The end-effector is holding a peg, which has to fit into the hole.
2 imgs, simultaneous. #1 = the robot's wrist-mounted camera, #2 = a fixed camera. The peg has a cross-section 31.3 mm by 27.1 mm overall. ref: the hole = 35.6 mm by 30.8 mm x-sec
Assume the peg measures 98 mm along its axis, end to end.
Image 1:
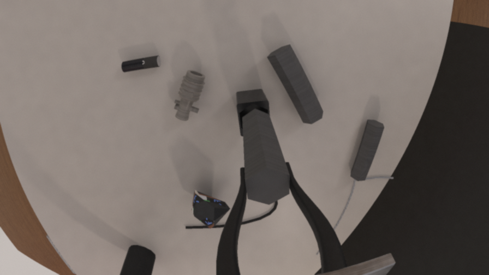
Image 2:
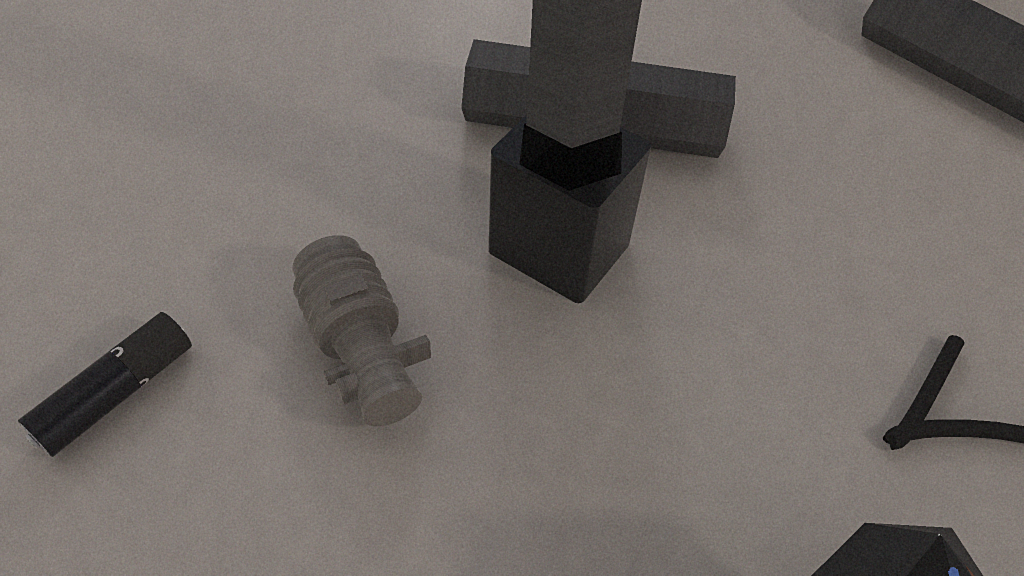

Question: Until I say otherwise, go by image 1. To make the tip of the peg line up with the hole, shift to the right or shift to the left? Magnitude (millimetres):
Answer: left, 1.2 mm
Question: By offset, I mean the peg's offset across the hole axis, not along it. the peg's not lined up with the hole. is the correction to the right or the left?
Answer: to the left
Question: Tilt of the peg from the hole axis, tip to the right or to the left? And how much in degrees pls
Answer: right, 1 deg
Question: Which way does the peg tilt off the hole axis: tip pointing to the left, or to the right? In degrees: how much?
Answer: right, 1 deg
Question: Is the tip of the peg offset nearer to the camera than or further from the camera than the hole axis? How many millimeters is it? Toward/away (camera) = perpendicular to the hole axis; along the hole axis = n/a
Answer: nearer, 1.2 mm
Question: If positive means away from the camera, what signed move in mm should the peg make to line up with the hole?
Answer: +1.2 mm
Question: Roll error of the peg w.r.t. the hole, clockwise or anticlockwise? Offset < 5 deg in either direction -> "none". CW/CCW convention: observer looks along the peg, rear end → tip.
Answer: none
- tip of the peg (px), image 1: (256, 122)
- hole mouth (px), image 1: (254, 118)
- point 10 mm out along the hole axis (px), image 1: (255, 122)
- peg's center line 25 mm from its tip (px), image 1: (258, 134)
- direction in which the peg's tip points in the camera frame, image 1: [-0.03, -0.47, 0.88]
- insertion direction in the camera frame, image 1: [-0.05, -0.46, 0.88]
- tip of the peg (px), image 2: (573, 109)
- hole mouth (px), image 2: (571, 148)
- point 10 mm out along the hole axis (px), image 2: (574, 124)
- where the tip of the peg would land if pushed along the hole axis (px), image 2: (569, 144)
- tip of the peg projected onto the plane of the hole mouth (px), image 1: (255, 117)
